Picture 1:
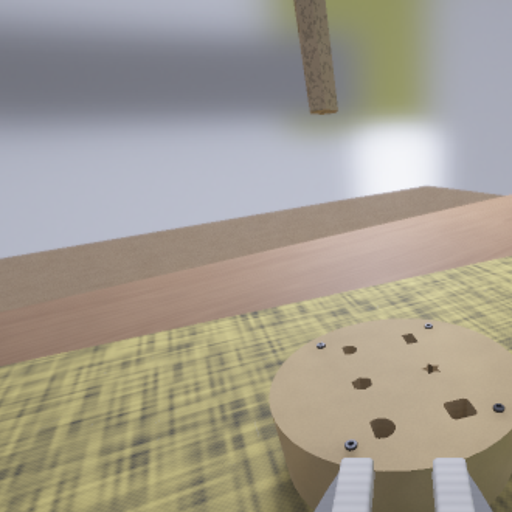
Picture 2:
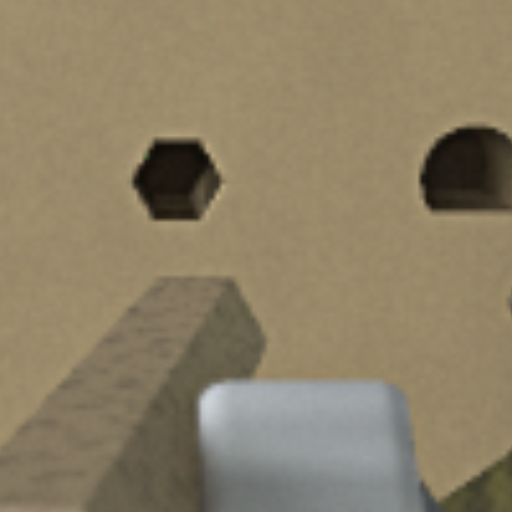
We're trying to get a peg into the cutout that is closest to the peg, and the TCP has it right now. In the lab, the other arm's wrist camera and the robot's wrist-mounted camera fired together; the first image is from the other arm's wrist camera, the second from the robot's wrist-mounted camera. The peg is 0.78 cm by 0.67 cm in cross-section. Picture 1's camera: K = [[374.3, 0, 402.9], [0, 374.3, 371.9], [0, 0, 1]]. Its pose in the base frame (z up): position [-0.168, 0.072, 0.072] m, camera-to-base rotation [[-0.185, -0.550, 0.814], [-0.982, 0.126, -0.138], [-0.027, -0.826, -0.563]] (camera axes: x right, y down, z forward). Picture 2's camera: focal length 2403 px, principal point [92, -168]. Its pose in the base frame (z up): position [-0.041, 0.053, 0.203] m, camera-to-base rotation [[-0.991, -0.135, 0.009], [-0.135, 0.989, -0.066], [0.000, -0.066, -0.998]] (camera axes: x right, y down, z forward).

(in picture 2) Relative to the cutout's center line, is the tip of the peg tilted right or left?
Right

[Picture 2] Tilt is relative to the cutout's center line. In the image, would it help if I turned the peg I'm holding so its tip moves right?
No

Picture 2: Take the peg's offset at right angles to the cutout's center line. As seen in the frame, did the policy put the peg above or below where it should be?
Below

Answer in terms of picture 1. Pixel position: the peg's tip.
[324, 112]

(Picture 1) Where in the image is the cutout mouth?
[362, 383]

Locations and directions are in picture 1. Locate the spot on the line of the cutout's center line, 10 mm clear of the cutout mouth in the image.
[359, 361]

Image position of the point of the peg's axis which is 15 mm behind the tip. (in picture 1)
[314, 36]

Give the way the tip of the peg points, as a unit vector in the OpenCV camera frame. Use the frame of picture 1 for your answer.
[0.06, 0.89, 0.46]

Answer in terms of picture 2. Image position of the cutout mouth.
[178, 180]

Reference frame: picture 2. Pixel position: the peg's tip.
[195, 339]

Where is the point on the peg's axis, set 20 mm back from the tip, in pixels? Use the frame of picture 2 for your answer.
[157, 400]

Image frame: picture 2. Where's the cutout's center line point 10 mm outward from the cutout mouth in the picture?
[182, 190]

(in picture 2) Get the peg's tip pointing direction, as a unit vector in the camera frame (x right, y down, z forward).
[0.13, 0.07, 0.99]

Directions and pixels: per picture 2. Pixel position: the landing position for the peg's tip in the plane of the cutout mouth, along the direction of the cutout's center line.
[154, 201]

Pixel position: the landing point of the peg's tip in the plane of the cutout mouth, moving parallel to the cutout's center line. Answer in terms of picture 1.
[356, 381]

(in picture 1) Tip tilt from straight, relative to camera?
7° toward the camera.

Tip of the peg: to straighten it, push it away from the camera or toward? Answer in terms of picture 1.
Away
